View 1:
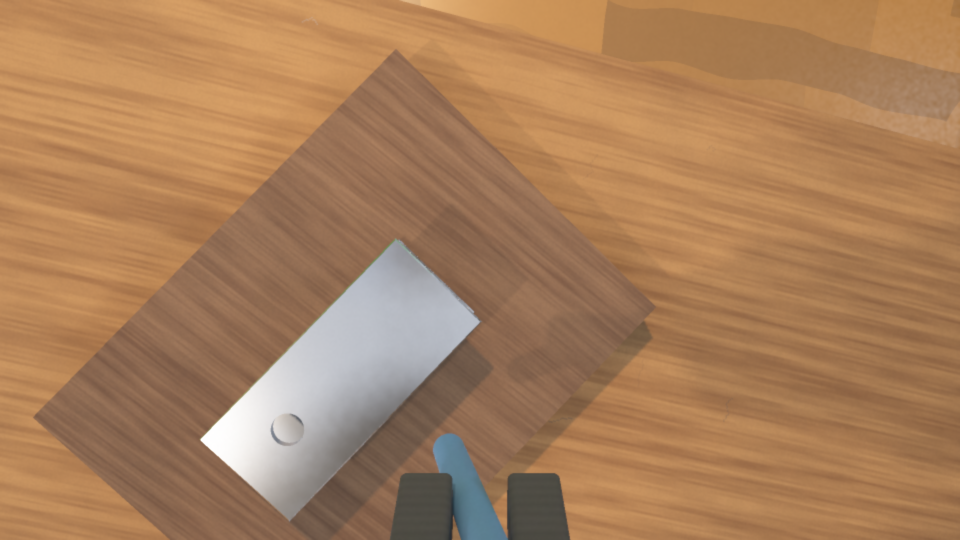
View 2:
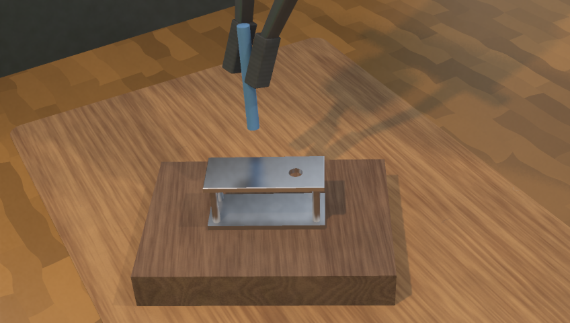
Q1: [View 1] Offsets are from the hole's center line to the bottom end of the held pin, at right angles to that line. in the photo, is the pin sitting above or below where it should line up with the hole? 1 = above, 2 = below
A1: 2
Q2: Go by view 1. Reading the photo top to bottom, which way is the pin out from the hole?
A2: Toward the bottom
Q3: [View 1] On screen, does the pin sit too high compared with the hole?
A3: No
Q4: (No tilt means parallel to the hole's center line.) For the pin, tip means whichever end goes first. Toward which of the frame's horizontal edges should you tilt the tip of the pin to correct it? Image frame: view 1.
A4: Toward the bottom edge
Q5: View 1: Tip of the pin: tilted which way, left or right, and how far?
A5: 5° to the left
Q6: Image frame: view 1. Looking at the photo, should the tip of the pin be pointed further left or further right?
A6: It should be pointed further right.
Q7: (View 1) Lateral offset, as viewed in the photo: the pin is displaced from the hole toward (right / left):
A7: Right
